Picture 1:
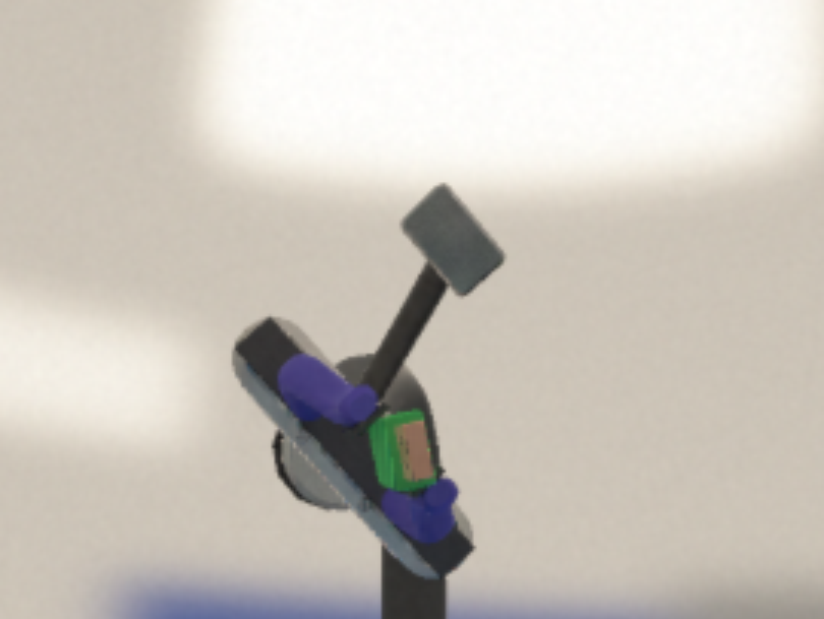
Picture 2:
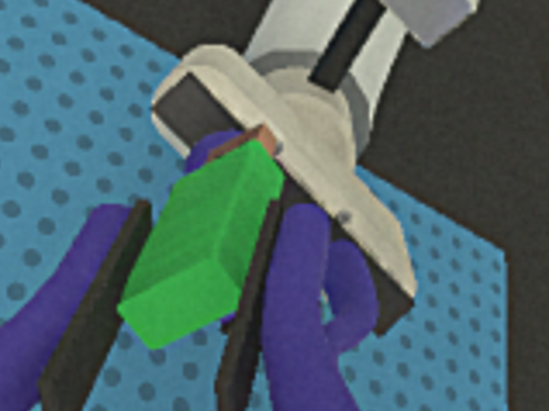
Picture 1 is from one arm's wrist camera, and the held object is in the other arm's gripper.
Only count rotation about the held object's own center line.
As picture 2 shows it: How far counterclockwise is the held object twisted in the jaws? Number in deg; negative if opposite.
30
